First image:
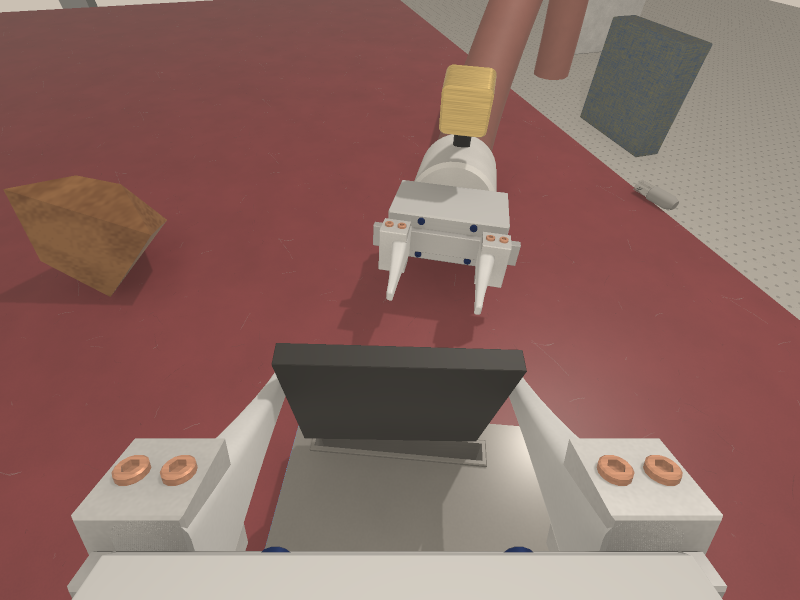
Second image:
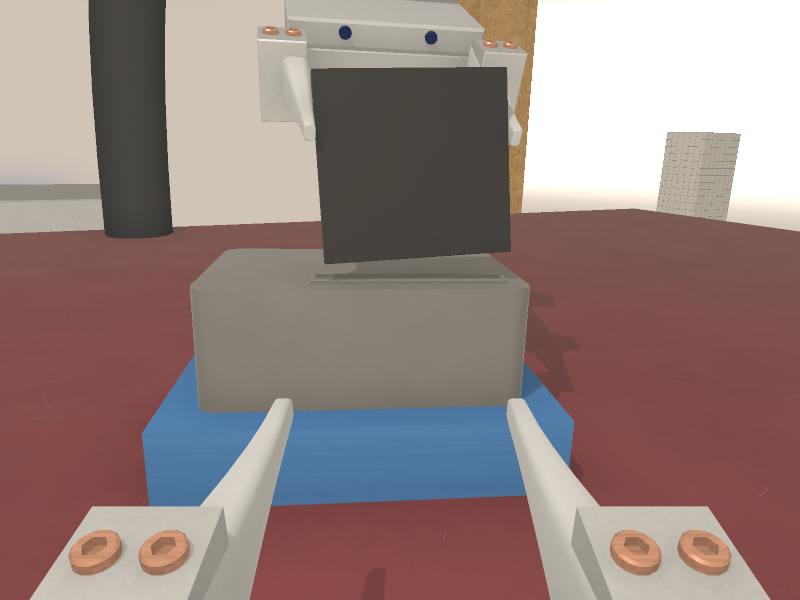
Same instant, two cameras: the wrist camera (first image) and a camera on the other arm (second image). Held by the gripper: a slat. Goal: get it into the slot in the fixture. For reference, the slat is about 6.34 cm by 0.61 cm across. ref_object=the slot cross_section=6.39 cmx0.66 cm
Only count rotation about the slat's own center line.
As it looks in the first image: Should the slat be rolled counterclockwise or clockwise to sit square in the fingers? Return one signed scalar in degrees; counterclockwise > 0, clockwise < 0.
0
